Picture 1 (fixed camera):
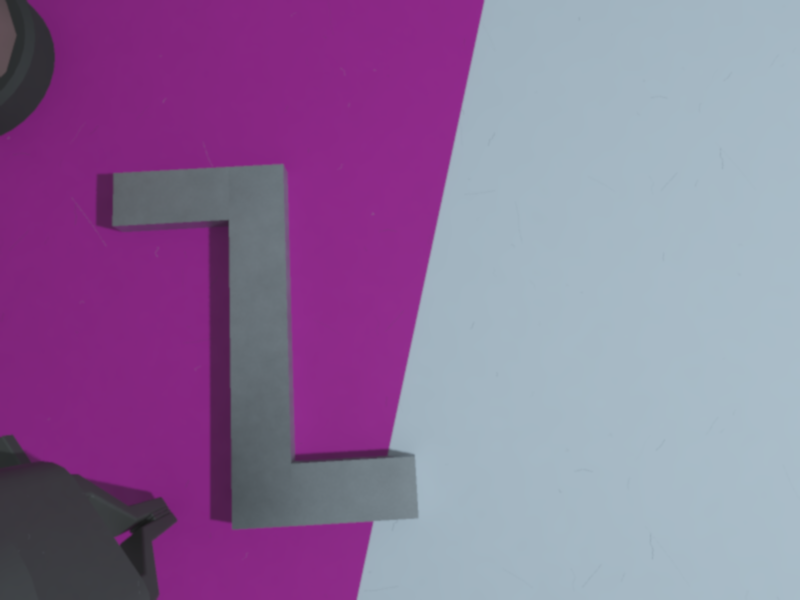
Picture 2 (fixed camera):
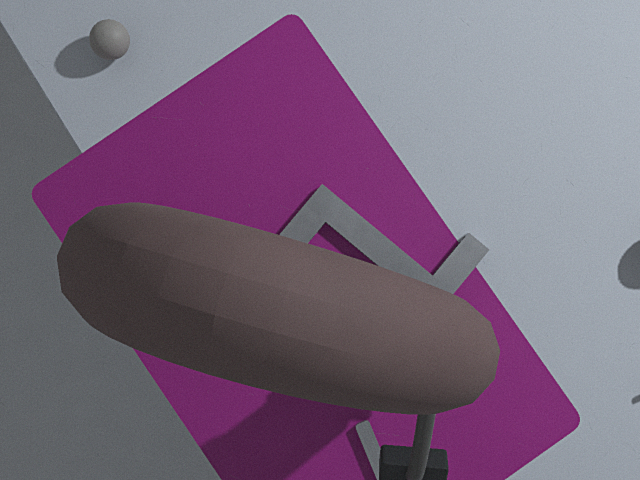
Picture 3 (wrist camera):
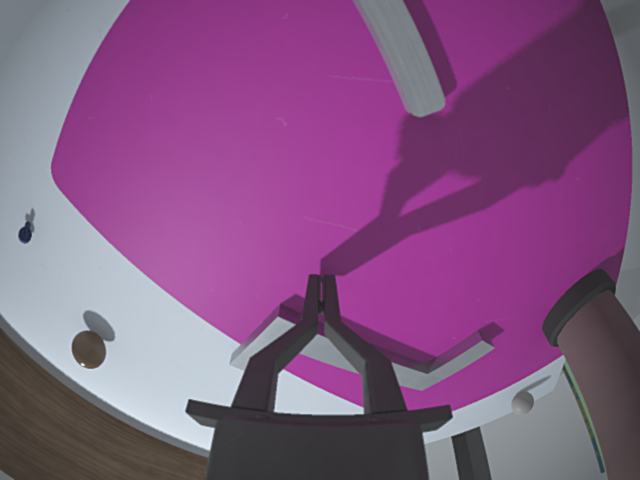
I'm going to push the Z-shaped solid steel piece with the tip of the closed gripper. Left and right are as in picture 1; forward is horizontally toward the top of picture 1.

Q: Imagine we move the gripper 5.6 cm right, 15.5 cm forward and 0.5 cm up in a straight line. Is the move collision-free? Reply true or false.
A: false
